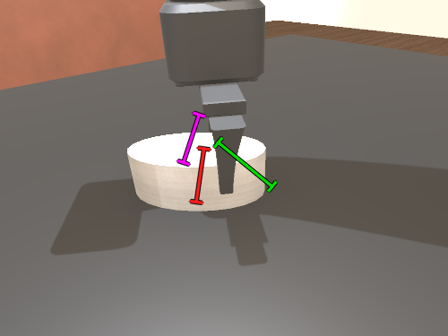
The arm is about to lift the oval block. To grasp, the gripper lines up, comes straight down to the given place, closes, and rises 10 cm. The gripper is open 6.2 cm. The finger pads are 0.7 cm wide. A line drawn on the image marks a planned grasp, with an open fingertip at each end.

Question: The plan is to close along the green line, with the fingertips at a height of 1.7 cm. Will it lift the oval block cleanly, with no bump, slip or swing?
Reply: No
